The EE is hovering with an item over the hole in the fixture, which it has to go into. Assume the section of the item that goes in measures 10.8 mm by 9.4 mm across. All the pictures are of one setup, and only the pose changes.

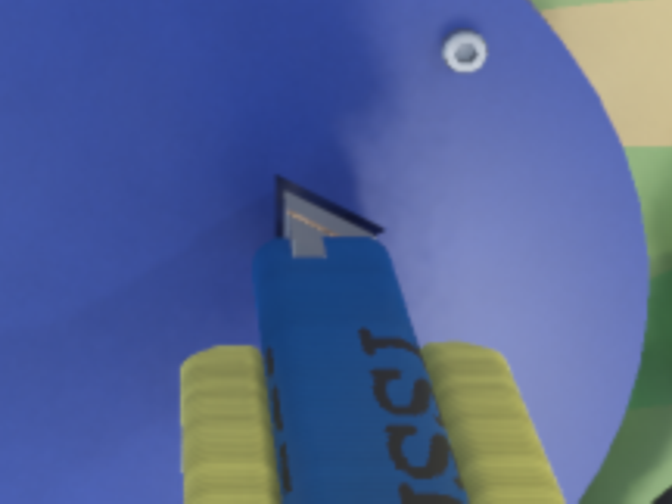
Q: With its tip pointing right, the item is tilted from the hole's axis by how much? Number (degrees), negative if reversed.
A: 0
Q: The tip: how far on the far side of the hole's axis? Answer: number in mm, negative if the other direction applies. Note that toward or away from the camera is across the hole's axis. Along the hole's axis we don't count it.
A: 0.0
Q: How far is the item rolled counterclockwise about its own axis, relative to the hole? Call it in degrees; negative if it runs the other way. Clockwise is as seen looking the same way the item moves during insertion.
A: 0
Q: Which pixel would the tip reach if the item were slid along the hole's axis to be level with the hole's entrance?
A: (312, 231)

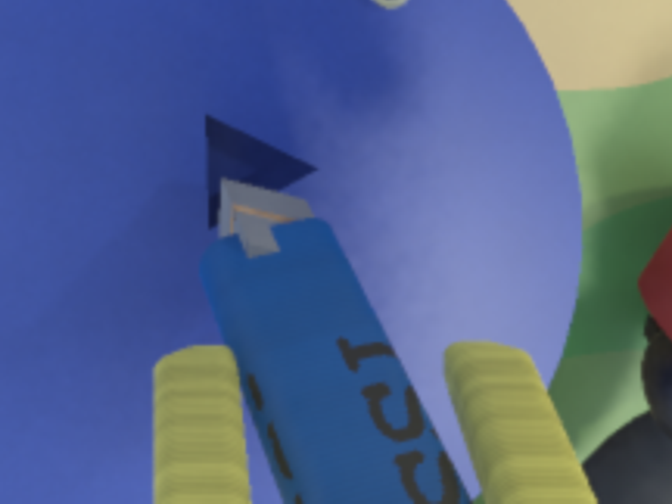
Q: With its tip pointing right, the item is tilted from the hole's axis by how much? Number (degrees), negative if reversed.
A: -13
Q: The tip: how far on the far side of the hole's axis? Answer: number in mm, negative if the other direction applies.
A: 2.5
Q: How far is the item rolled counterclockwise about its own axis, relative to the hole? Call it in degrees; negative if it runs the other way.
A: -1
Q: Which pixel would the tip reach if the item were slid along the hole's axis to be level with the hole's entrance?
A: (245, 192)

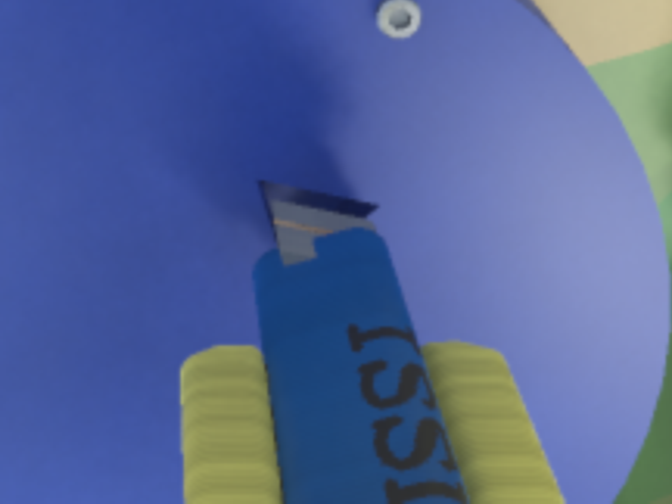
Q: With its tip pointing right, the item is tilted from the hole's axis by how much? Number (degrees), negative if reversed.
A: 0
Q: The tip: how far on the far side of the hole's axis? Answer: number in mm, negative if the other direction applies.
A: 0.1
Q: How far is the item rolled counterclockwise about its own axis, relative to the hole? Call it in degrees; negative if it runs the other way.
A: 0
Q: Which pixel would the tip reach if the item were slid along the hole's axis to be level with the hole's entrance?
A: (311, 224)

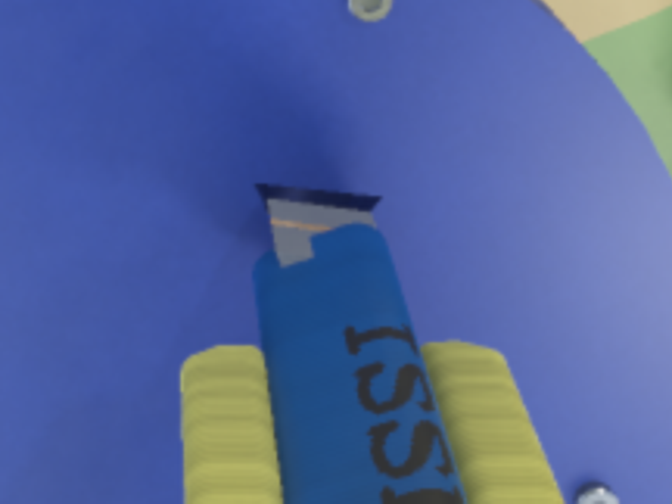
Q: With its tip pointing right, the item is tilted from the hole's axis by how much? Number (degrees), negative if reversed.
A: -1
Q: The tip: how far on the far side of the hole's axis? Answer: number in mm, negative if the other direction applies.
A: 0.2
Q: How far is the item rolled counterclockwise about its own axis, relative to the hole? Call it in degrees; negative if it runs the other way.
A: -3
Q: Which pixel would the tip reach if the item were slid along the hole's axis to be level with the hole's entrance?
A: (312, 226)

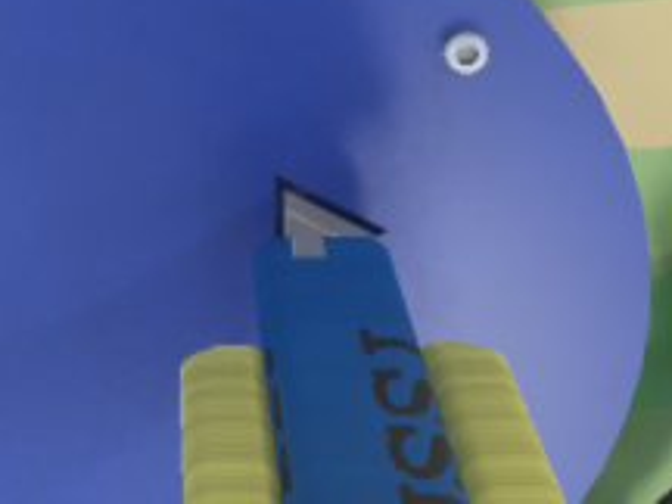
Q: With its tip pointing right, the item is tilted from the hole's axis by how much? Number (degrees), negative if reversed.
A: 0
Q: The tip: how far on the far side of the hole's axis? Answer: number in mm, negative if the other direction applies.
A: 0.2
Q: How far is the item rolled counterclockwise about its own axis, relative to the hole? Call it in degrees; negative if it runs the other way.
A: 0
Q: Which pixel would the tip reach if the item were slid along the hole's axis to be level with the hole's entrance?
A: (313, 233)

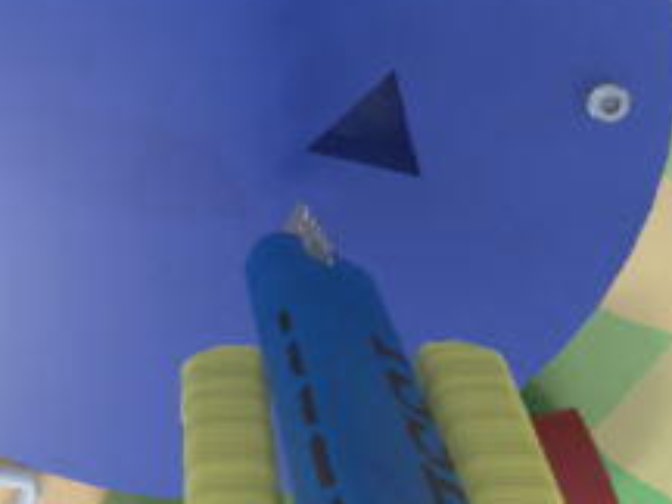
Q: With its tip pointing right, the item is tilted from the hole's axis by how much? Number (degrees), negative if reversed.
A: -4
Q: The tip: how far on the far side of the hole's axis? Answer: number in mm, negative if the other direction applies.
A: 6.8
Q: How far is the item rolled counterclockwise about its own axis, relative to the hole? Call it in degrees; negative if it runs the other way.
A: 16
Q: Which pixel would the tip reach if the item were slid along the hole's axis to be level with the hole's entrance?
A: (292, 210)
